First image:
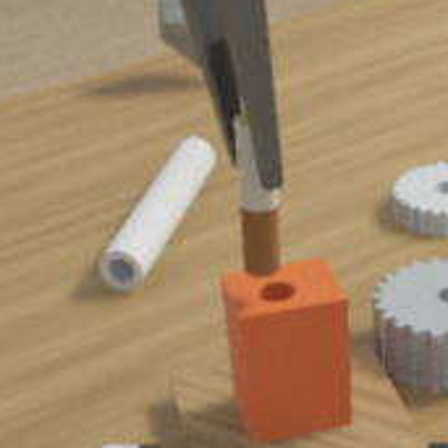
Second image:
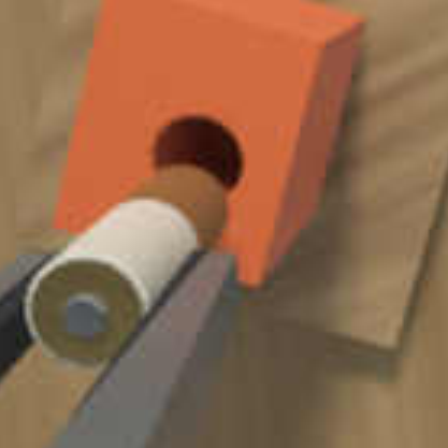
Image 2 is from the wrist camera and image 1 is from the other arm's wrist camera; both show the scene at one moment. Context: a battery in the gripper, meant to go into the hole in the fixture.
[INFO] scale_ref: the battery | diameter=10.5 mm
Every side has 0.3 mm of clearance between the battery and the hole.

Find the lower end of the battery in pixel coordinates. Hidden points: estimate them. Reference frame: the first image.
[262, 268]
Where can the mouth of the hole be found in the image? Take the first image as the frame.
[275, 291]
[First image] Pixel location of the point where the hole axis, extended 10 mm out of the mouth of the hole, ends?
[273, 260]
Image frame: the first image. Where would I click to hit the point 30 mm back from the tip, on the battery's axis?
[257, 169]
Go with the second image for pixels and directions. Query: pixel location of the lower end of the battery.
[184, 208]
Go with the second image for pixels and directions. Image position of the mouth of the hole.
[196, 162]
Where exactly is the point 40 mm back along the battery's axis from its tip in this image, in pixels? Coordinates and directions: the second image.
[98, 300]
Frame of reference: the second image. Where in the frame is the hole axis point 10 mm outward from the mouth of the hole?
[175, 177]
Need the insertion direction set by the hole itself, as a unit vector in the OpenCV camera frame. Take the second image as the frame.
[-0.02, -0.24, 0.97]
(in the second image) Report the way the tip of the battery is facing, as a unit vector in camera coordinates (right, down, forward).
[-0.08, -0.23, 0.97]
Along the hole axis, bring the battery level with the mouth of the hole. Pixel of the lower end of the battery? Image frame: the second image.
[203, 193]
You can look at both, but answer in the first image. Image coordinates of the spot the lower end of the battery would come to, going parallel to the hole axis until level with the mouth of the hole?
[264, 296]
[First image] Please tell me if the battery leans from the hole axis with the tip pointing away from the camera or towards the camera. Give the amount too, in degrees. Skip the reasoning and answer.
Away, 3 degrees
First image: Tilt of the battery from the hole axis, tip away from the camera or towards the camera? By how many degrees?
Away, 3 degrees
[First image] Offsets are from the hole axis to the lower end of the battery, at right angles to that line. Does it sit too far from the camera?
No.
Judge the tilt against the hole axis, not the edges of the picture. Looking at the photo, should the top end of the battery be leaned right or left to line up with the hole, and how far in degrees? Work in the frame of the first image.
Left, 2°
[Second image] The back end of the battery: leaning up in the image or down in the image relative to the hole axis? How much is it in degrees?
0 degrees
